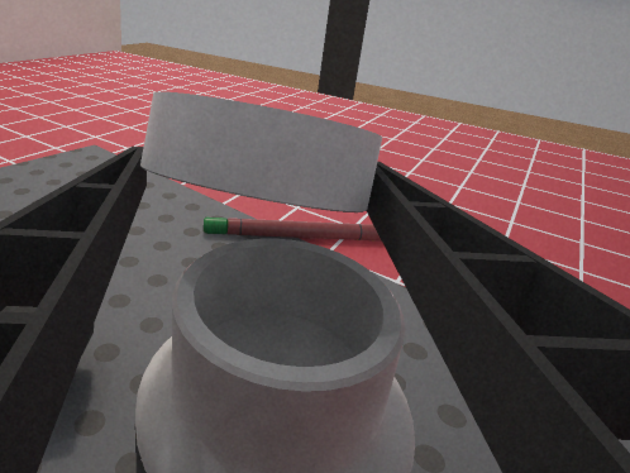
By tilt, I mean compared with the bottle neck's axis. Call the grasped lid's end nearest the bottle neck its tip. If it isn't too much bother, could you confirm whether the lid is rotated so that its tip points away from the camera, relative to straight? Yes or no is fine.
No
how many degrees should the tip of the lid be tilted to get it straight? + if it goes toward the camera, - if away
-20°
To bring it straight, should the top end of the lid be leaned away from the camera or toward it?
Lean it 20 degrees toward the camera.
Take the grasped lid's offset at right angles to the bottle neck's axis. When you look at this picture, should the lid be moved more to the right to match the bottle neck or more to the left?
right
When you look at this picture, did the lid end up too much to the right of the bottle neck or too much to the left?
left
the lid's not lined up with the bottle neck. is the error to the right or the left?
to the left
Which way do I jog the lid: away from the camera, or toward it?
toward
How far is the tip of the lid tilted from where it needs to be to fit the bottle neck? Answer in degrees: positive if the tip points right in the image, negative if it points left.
-5°
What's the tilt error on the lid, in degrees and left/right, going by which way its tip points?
5° left
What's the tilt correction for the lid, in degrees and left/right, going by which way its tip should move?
5° right
